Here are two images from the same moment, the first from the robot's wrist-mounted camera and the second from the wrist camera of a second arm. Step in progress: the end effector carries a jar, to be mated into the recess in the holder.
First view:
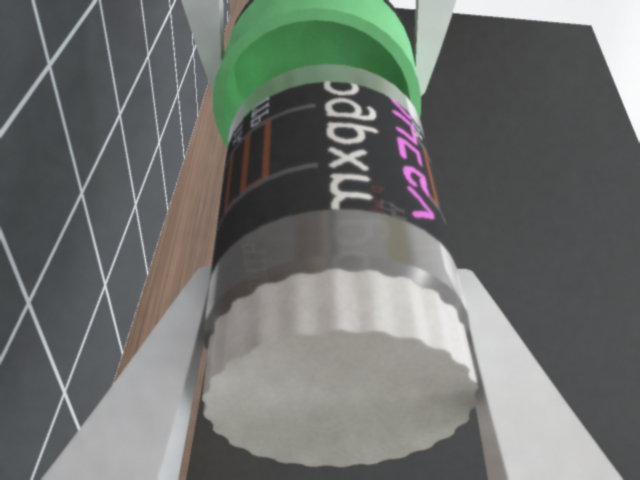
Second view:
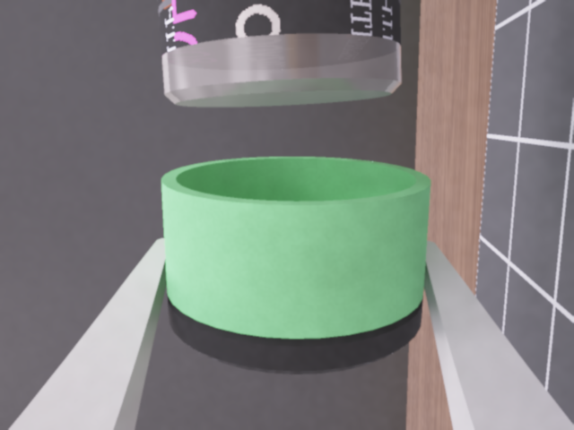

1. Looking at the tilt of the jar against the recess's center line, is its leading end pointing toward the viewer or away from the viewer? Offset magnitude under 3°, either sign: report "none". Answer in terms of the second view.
Toward

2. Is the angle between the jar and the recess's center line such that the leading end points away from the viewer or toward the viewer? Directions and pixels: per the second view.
Toward
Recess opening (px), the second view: (295, 175)

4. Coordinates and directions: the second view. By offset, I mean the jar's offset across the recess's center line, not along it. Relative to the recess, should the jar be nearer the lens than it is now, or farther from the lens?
Nearer

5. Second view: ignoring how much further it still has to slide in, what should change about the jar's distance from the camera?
make it closer
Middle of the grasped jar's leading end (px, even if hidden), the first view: (325, 146)
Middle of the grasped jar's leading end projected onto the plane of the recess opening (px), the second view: (283, 174)
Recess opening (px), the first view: (316, 112)
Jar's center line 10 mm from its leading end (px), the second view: (281, 53)
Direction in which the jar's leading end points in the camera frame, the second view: [0.05, 0.99, 0.13]

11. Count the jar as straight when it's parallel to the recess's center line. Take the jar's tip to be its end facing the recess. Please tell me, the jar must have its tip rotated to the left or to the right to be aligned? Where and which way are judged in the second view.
To the left.

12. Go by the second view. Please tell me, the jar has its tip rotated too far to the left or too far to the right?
Too far to the right.
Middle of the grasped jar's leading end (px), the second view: (283, 100)
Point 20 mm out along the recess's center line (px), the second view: (296, 85)
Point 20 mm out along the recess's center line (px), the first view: (314, 149)
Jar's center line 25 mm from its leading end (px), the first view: (329, 211)
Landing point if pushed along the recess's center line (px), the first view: (326, 115)

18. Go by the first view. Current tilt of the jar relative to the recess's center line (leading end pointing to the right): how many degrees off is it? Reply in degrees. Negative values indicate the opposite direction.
-3
